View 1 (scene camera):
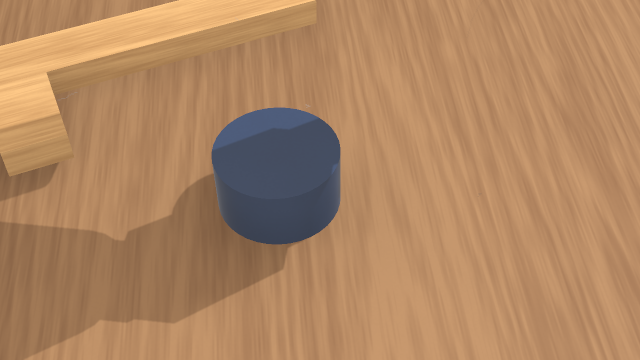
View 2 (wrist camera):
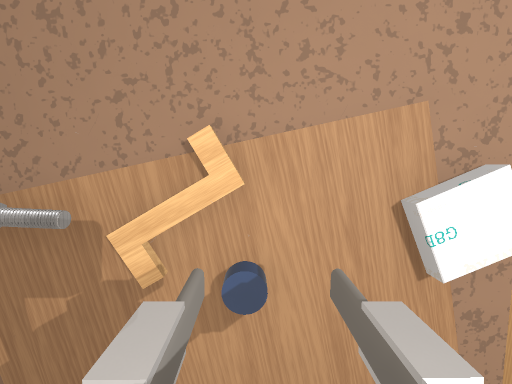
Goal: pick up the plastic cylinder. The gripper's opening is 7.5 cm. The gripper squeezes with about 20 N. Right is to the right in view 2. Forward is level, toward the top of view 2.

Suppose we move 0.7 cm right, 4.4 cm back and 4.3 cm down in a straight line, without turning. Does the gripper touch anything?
No
